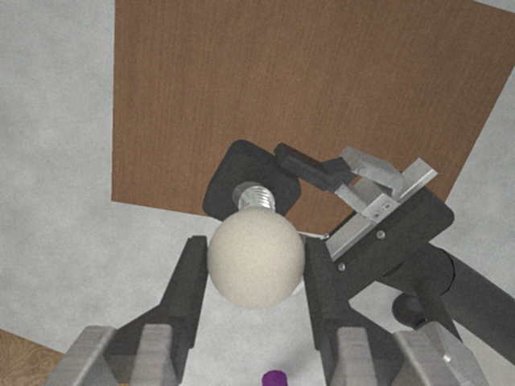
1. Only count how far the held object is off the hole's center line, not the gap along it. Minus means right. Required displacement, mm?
3 mm
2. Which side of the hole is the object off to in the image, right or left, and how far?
Right, 3 mm
